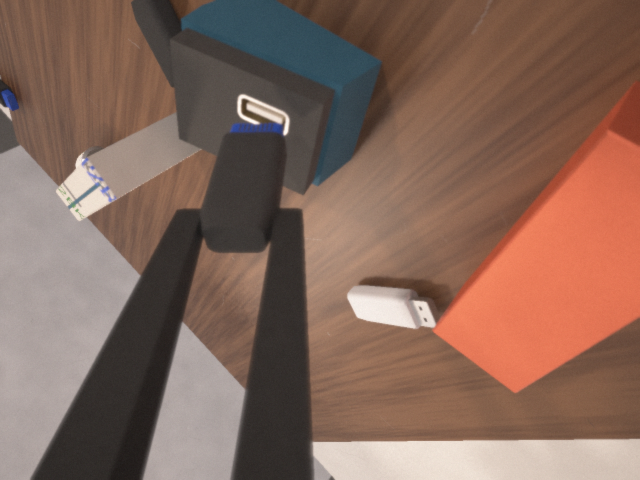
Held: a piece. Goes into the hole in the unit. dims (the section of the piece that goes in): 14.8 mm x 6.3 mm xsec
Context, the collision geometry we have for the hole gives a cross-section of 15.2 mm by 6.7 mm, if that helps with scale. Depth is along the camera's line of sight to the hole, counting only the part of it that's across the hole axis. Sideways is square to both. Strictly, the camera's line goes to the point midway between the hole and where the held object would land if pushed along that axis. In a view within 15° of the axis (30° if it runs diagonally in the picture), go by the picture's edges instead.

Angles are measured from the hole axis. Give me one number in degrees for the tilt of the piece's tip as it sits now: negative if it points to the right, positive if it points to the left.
+16.2°
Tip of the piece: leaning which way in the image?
Left
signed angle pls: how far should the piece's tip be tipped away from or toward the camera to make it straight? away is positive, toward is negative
-14.3°
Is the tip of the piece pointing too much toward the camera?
No
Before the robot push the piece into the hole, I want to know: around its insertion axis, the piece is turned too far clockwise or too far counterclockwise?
Too far counterclockwise
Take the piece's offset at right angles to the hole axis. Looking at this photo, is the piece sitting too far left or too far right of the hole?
It's sitting too far right.
